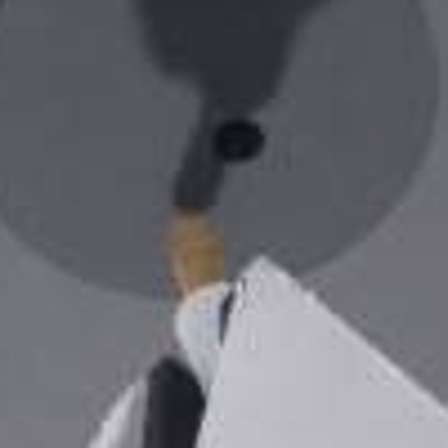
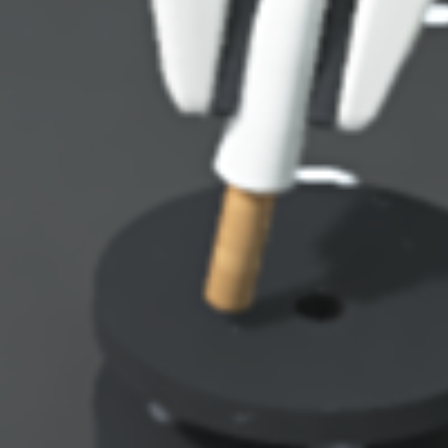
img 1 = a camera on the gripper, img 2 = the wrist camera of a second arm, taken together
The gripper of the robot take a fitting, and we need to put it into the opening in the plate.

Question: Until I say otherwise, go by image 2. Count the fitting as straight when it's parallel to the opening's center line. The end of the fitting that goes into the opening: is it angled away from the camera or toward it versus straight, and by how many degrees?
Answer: Toward the camera, 1.9°

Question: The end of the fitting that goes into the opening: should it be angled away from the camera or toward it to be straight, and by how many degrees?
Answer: Away from the camera, 1.9°

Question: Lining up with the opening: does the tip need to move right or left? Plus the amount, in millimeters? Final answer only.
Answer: right, 7.9 mm

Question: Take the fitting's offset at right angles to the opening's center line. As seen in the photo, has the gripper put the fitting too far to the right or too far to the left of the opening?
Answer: It has put it too far to the left.

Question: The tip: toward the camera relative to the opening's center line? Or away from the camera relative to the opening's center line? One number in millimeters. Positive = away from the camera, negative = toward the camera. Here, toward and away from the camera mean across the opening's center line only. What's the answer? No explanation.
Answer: -3.5

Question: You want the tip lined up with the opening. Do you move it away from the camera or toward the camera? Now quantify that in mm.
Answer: away, 3.5 mm

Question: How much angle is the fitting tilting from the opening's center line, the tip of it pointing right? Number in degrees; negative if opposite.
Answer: -8.2
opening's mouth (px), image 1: (237, 141)
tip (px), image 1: (189, 236)
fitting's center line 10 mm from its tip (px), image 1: (212, 303)
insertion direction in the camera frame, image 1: [-0.10, -0.70, 0.70]
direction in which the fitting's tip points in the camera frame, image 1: [-0.20, -0.61, 0.77]
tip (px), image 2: (228, 298)
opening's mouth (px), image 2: (319, 307)
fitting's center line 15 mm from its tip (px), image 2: (263, 137)
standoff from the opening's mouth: 2.5 mm
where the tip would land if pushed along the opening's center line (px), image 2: (226, 324)
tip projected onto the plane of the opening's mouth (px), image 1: (186, 217)

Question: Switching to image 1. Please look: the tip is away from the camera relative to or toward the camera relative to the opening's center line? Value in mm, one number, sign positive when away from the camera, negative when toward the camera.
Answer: 6.9

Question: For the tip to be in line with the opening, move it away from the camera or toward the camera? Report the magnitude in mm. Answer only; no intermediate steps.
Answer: toward, 6.9 mm
